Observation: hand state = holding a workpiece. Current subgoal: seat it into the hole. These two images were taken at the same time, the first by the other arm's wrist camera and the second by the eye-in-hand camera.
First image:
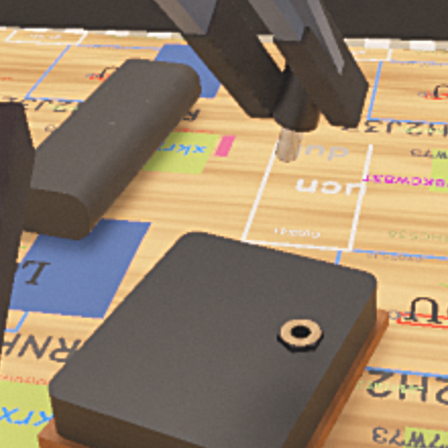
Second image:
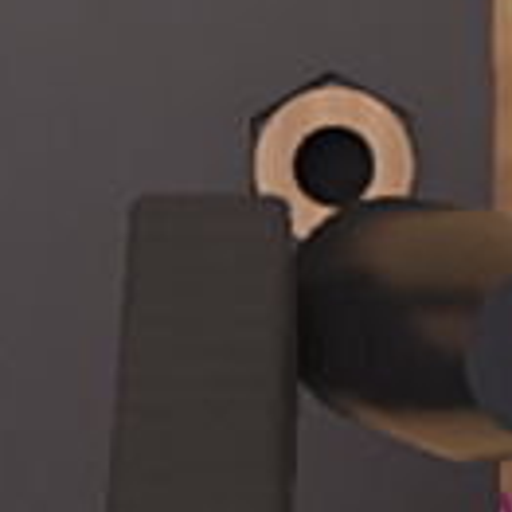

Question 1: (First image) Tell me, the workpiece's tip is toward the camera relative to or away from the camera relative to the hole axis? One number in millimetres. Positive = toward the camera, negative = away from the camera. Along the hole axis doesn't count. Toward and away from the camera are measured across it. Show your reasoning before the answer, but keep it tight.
Tip at (285, 158), hole at (300, 332)
Gap along the axis ≈ 53.8 mm
Pushed straight in, it lands at (289, 328)
Its miss has a component of 4.0 px away from the camera
Scale that way ≈ 2.39 px/mm
Offset = 4.0 / 2.39 = 1.7 mm
Final answer: -1.7
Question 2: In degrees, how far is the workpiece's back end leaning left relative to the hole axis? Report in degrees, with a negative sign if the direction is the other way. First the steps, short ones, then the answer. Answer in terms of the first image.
Tip at (285, 158)
10 mm back along its center line: (294, 123)
If it were straight, that would be at (284, 122)
The difference has a component of 10.1 px right
At about 4.17 px/mm, that's 10.1 / 4.17 = 2.4 mm
Its back end leans asin(2.4 / 10) = 14° that way, so its tip points left
Final answer: -14
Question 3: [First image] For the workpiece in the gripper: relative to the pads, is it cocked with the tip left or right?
Left
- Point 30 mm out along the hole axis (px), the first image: (299, 241)
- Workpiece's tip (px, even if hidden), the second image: (325, 293)
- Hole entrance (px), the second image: (333, 166)
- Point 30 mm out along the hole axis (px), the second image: (362, 229)
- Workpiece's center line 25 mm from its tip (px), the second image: (482, 336)
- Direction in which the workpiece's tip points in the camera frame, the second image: [-0.33, -0.12, 0.94]
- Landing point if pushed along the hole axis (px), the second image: (282, 164)
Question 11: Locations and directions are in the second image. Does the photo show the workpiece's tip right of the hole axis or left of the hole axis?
Left
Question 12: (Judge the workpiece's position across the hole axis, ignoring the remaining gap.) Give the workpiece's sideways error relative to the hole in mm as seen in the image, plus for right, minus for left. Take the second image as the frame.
-3.5 mm
